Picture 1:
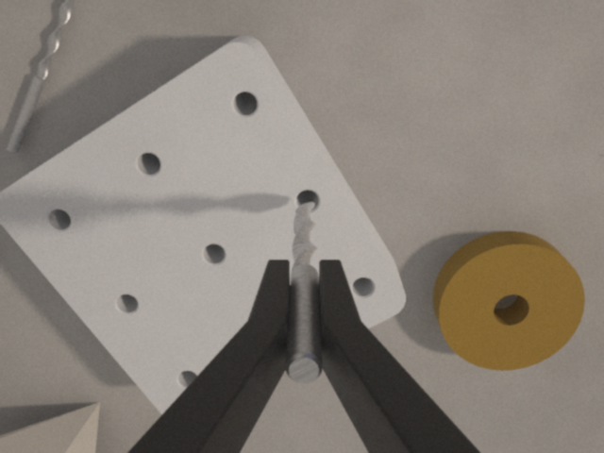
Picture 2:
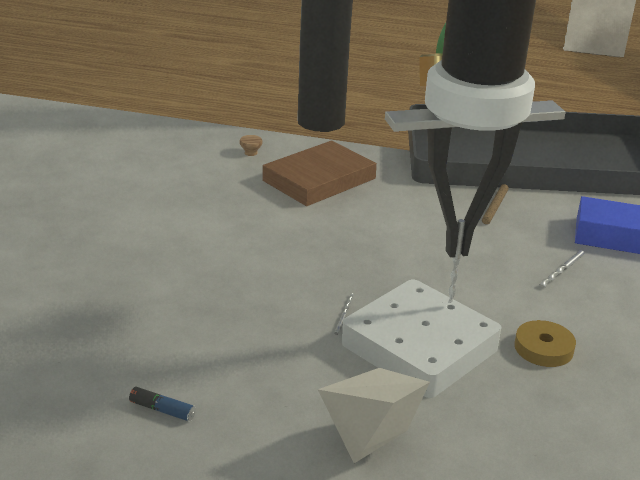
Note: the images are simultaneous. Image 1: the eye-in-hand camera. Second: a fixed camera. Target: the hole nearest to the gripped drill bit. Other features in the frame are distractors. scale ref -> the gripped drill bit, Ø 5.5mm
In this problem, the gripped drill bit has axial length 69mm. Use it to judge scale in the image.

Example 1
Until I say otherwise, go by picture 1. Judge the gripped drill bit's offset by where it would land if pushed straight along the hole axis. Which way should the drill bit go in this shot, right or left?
It should go right.
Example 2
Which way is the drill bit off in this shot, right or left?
It's off to the left.
